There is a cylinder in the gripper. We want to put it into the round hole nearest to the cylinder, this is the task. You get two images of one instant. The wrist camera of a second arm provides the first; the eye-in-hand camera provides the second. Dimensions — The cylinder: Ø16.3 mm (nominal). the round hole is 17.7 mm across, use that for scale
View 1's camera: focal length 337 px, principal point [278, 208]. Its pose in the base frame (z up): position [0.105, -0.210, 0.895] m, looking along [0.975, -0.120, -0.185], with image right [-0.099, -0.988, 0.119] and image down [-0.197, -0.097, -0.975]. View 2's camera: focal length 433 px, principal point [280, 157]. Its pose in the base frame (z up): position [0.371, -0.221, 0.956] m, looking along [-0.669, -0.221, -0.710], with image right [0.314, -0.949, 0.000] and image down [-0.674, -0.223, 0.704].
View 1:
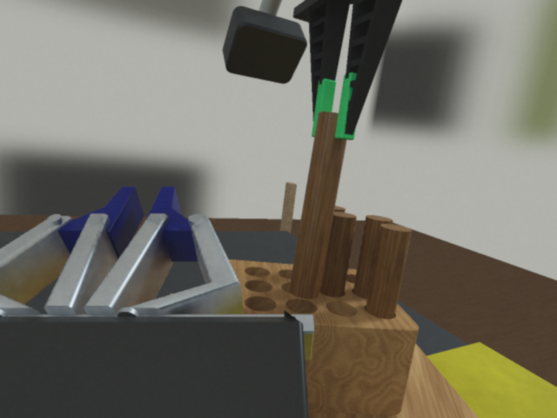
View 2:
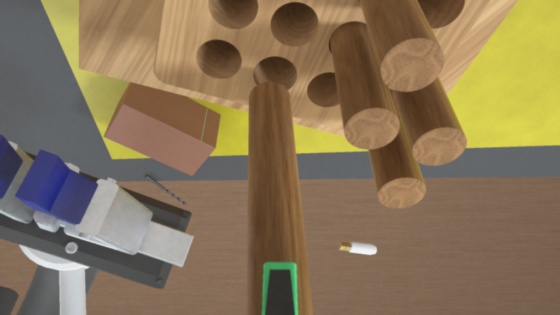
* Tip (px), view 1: [303, 292]
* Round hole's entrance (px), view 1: [301, 306]
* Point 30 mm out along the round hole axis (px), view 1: [308, 255]
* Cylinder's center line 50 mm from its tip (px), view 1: [319, 201]
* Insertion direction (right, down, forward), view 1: [-0.12, 0.98, 0.19]
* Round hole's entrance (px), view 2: [275, 75]
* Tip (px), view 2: [269, 99]
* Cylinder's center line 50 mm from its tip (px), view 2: [274, 195]
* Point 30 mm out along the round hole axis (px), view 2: [274, 124]
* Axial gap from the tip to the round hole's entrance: 10 mm
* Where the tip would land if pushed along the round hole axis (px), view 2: [270, 84]
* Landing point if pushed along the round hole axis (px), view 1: [301, 310]

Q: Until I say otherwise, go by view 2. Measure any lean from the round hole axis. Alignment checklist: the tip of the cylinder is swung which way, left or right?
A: left

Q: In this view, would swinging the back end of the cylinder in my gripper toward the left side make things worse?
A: No

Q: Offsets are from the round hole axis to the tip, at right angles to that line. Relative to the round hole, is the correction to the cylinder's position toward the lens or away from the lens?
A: Toward the lens

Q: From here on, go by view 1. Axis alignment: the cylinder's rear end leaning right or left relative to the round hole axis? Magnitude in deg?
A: Right, 2°

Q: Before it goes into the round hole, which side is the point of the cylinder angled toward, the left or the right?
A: It's angled toward the left.
